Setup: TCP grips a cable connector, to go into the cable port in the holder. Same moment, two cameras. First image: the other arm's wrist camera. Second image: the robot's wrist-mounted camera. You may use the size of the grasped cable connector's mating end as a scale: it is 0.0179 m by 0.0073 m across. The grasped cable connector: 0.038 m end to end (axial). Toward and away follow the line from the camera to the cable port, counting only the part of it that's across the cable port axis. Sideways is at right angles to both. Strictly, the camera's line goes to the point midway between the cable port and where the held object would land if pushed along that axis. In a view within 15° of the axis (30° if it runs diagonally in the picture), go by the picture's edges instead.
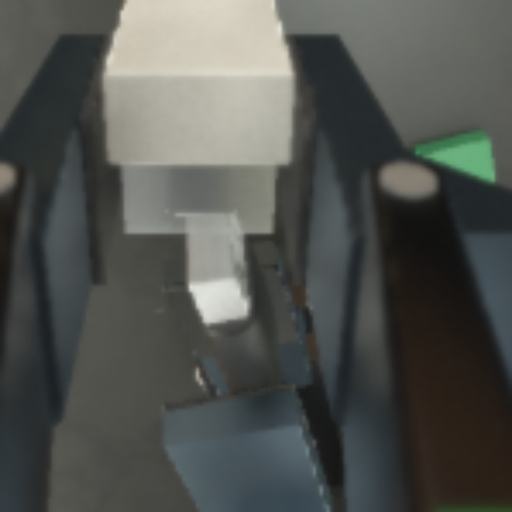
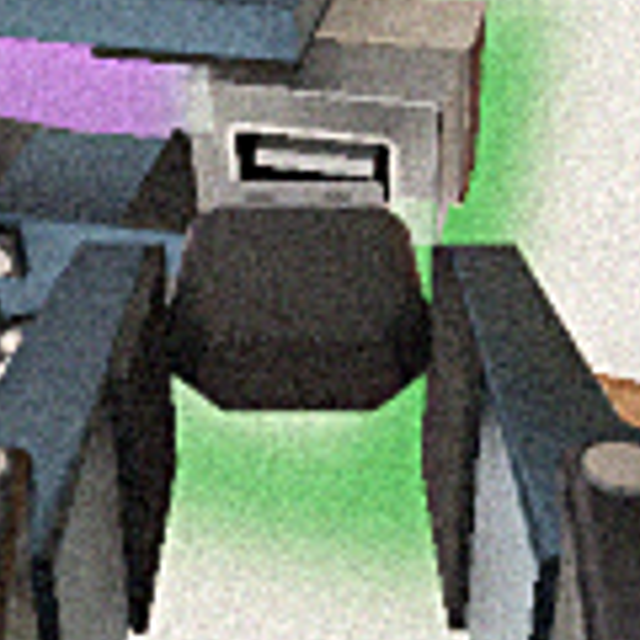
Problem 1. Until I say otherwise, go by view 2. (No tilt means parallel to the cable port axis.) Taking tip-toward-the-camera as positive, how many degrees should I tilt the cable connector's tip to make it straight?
20 degrees
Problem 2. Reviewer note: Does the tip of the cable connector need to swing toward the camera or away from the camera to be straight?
The tip needs to swing 20° toward the camera.
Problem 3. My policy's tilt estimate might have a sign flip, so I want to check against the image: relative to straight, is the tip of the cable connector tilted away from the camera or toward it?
The tip is tilted away from the camera.
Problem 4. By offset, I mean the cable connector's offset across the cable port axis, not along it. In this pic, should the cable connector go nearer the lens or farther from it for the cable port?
Farther
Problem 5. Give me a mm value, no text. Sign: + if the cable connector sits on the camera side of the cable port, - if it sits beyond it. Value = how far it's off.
1.9
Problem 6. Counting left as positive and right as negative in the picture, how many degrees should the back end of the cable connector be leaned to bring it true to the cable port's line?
8°
